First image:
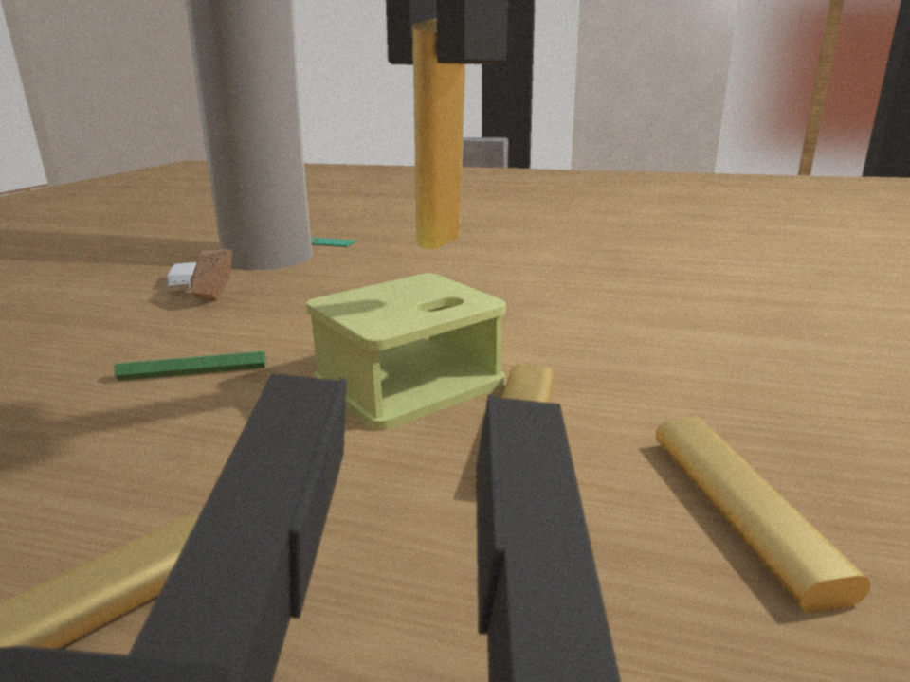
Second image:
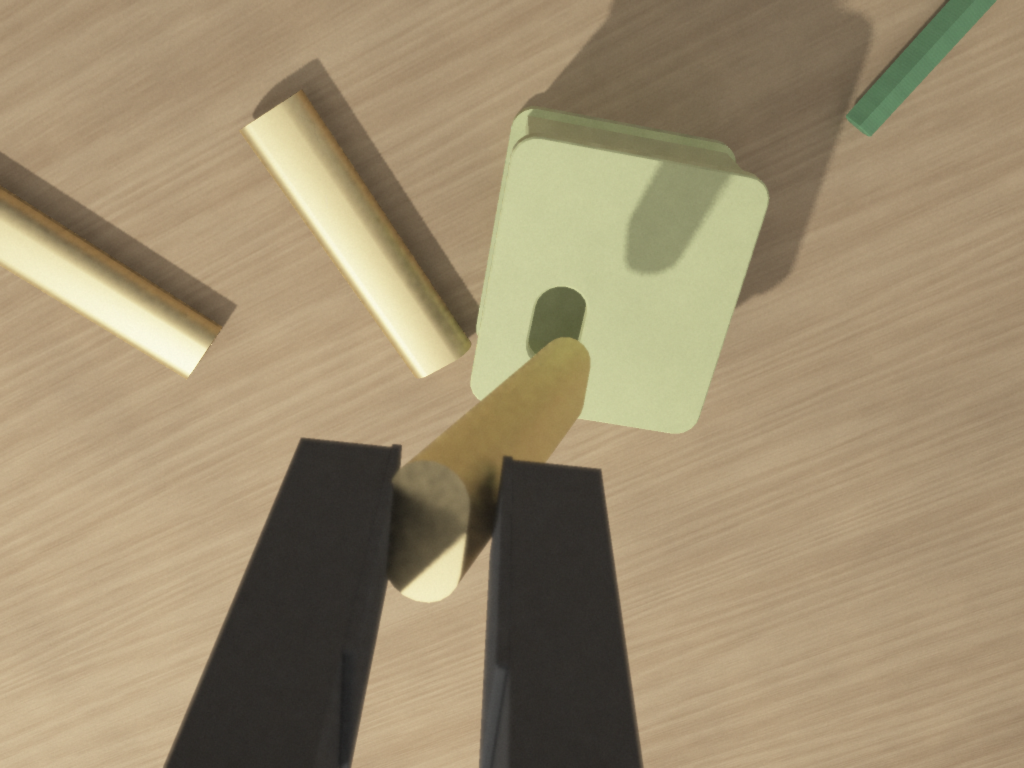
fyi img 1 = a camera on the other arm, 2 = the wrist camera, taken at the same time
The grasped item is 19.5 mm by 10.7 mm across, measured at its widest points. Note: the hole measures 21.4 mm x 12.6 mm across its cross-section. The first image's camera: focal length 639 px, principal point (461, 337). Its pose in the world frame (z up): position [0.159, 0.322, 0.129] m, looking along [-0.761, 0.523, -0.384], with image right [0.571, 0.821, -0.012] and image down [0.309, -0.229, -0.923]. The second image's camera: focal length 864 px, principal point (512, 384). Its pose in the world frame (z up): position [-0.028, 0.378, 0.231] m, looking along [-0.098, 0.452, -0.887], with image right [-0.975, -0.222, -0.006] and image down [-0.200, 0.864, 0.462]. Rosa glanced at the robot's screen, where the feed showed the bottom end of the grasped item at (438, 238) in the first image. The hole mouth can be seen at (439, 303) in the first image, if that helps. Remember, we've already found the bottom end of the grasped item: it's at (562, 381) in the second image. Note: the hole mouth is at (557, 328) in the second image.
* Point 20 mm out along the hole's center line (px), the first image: (438, 257)
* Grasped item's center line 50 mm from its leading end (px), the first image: (439, 118)
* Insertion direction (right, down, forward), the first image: [0.01, 0.92, 0.38]
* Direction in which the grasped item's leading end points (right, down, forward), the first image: [-0.03, 0.74, 0.68]
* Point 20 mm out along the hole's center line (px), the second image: (561, 364)
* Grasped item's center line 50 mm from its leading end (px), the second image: (495, 455)
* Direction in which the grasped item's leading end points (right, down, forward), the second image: [0.27, -0.24, 0.93]
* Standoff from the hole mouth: 28.2 mm
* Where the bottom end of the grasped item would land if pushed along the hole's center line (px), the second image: (557, 328)
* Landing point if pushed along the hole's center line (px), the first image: (439, 303)

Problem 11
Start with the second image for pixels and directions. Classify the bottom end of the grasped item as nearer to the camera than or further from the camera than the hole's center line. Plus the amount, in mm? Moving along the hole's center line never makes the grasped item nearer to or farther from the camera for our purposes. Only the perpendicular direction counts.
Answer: Nearer, 0.1 mm

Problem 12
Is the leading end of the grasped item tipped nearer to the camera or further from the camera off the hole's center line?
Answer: Further

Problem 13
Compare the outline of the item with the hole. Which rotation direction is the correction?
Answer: Clockwise

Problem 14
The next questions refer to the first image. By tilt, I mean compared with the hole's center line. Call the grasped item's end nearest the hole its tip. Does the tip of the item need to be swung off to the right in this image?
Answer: Yes.

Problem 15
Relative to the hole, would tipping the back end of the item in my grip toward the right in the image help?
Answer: No
